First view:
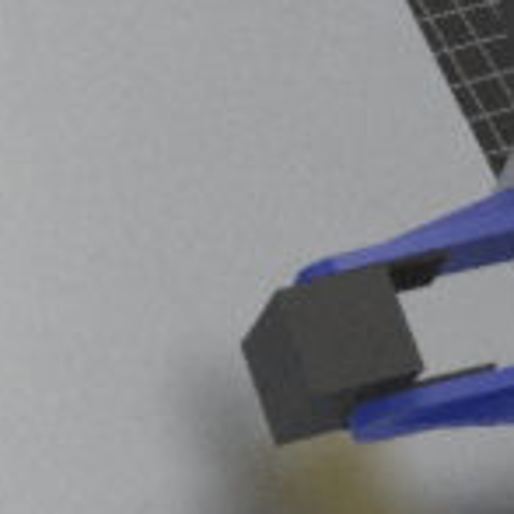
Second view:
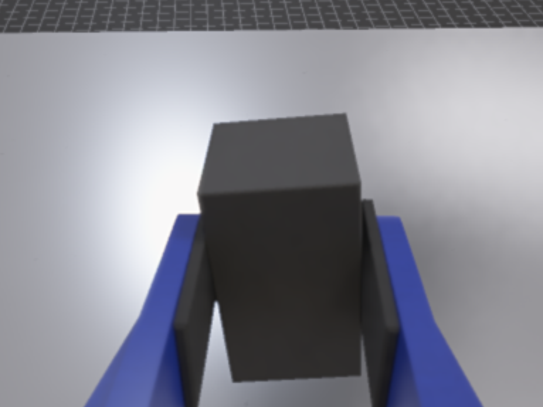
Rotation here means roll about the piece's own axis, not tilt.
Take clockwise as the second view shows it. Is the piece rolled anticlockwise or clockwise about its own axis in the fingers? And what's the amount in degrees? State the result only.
5° anticlockwise
